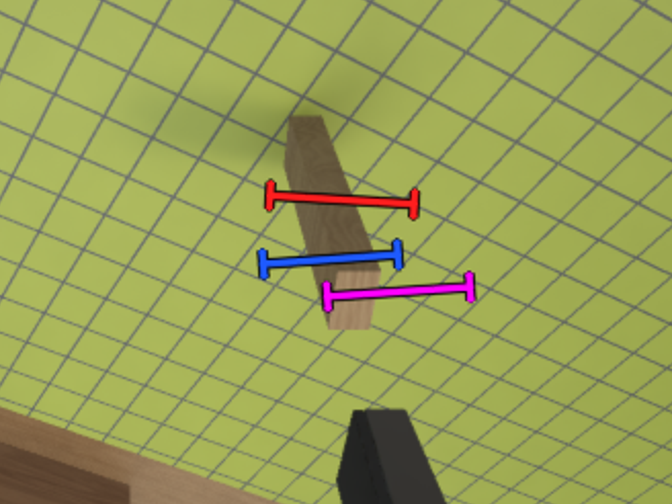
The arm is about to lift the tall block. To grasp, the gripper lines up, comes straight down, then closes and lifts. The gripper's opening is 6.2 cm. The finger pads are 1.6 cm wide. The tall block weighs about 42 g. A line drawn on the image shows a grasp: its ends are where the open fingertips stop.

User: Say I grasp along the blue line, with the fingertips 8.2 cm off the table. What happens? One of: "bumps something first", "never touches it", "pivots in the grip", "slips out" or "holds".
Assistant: holds
